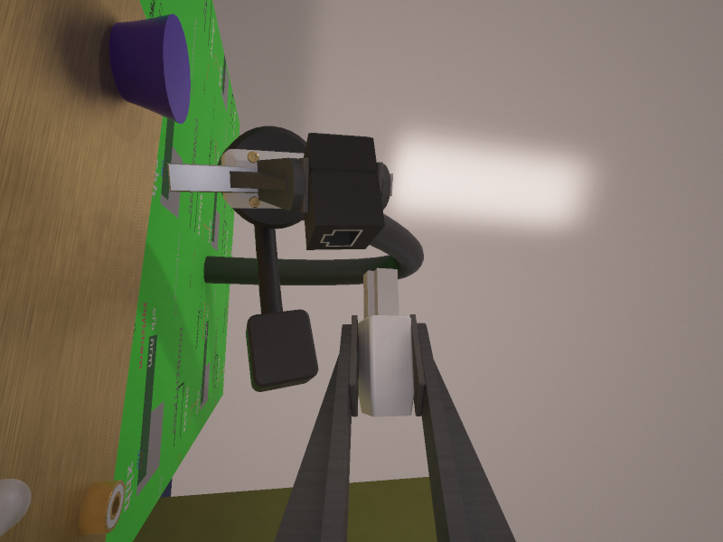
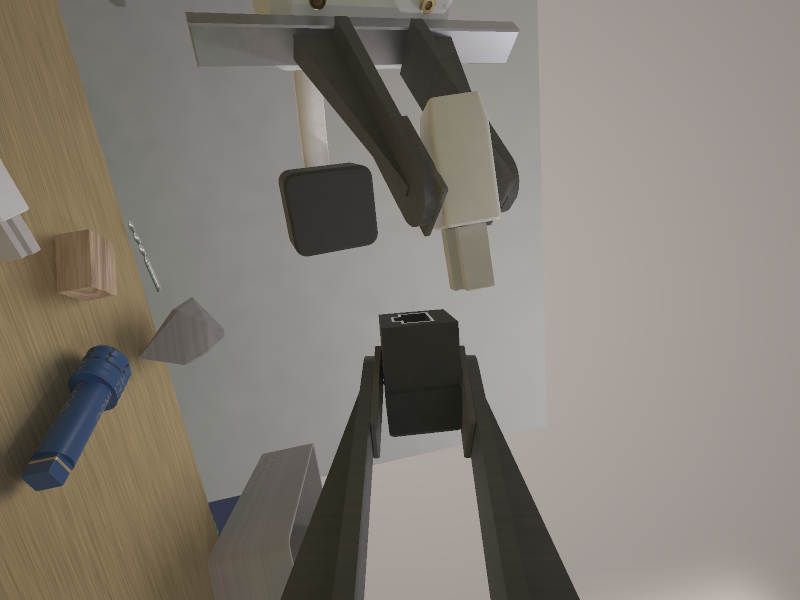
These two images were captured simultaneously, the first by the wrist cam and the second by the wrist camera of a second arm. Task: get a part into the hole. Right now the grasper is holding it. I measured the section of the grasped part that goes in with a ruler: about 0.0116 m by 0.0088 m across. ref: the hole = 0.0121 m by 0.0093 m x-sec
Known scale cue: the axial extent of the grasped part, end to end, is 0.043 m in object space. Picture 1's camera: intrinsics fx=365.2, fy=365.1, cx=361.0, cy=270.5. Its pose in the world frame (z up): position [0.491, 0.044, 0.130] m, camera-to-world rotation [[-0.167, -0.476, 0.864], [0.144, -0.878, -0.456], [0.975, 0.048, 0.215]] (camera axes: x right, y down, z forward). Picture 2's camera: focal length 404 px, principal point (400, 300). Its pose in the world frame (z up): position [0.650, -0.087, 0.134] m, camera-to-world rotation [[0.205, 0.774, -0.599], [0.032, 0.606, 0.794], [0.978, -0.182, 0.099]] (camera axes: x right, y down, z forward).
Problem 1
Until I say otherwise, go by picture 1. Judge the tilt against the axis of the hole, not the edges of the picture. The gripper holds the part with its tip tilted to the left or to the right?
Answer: The tip is tilted to the right.
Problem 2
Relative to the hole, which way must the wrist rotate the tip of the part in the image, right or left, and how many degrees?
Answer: Left, 5 degrees
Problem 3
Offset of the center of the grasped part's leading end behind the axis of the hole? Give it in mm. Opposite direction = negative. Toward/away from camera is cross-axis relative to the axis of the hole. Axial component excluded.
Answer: 14
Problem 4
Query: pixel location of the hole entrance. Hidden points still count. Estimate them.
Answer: (343, 238)
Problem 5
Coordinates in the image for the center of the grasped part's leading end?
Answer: (381, 273)
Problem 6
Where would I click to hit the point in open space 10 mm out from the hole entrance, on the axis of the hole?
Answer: (346, 271)
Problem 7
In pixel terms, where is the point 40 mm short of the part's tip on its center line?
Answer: (385, 404)
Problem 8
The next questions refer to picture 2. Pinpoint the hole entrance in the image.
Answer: (415, 317)
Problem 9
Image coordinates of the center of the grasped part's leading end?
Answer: (474, 286)
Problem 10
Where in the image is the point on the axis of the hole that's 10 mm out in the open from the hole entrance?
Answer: (412, 281)
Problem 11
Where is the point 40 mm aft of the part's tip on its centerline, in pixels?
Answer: (449, 117)
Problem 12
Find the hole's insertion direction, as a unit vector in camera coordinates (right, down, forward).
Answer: [0.07, 0.99, 0.14]
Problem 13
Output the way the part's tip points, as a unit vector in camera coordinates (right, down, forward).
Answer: [0.17, 0.97, 0.15]
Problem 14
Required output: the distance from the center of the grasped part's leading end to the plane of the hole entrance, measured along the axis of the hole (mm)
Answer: 8 mm
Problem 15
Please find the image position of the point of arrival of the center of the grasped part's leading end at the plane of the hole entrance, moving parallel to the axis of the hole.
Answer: (475, 319)
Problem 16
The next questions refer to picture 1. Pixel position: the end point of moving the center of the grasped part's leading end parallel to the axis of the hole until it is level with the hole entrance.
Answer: (378, 248)
